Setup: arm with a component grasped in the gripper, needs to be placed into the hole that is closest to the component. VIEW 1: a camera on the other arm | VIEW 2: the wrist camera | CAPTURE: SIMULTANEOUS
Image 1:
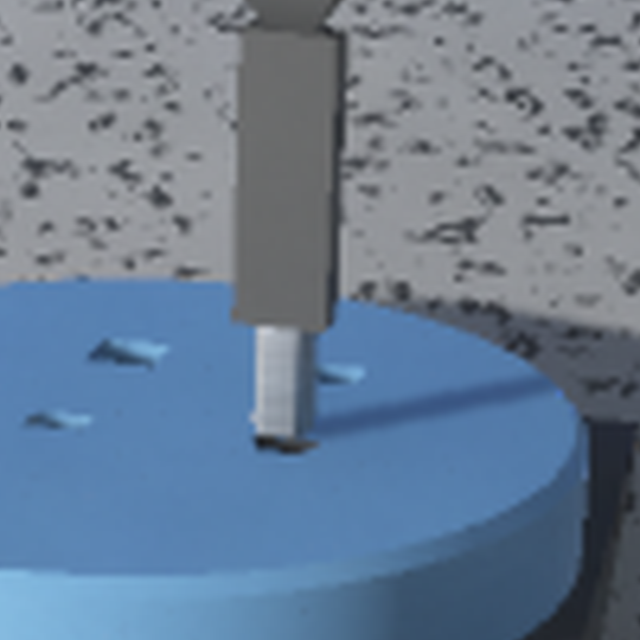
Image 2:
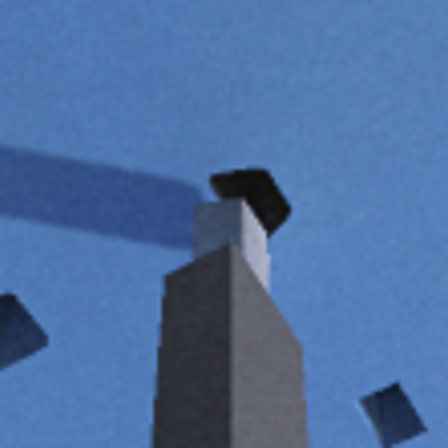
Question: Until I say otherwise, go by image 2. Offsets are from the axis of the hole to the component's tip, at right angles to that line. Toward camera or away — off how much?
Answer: 1.7 mm away from the camera.
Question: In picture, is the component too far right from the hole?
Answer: No
